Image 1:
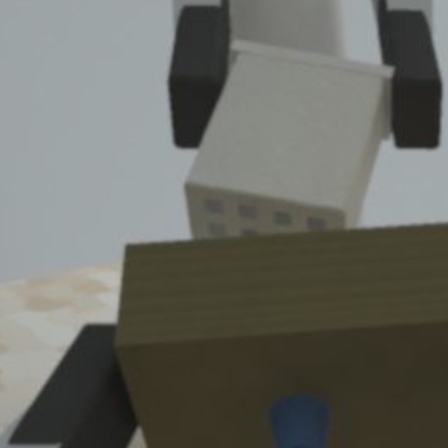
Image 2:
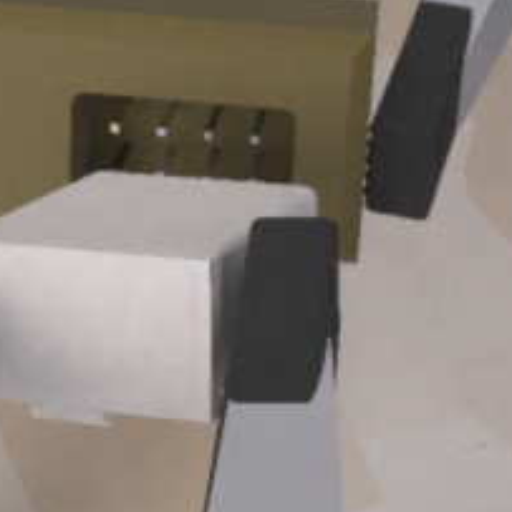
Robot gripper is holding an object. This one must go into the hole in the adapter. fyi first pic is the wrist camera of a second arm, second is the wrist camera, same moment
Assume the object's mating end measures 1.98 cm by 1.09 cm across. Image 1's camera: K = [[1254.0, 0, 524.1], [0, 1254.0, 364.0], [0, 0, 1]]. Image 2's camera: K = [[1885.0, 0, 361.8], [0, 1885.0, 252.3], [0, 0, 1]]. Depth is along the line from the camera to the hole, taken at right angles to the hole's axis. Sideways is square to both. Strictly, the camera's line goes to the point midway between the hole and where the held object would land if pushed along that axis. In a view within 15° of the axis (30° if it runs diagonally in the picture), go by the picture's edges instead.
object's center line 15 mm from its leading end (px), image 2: (131,288)
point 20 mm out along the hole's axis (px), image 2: (151,234)
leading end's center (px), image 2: (203,242)
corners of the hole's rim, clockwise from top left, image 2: (71,91), (297,109), (289,229), (68,210)
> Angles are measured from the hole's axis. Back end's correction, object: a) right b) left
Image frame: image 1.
b
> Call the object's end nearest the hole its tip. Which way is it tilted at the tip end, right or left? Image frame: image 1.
left
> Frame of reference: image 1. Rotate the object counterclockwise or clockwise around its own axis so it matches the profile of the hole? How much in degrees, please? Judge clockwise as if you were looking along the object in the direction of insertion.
clockwise, 5°
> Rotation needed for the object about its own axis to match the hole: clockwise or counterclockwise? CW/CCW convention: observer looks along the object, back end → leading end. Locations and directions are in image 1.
clockwise
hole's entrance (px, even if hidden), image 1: (297,303)
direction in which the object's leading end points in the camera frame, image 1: [-0.13, 0.79, -0.60]
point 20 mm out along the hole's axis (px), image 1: (294,188)
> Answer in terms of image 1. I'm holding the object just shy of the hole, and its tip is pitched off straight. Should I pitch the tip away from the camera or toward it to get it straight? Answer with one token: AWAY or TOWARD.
TOWARD
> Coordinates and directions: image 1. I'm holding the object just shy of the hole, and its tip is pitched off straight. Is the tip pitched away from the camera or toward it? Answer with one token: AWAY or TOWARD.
AWAY
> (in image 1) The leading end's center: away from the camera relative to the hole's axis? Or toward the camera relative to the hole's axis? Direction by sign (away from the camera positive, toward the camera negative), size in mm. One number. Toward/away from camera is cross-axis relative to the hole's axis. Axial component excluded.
2.4
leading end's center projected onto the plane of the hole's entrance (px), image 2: (221,185)
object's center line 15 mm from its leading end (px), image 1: (295,143)
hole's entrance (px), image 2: (181,160)
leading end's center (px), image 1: (266,227)
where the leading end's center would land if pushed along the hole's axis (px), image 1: (266,317)
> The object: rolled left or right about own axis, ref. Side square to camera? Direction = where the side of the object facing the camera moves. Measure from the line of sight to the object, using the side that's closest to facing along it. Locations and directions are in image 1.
left
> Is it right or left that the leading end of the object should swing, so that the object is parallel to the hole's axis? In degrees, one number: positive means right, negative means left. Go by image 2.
-16
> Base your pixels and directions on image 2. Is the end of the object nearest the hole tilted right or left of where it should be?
right
